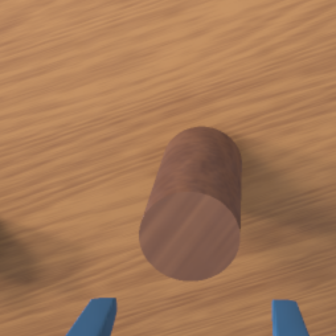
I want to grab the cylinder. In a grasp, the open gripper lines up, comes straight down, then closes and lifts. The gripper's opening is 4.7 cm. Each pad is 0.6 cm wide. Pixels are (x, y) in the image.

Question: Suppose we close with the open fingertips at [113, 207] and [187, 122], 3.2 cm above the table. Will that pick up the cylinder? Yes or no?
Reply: No
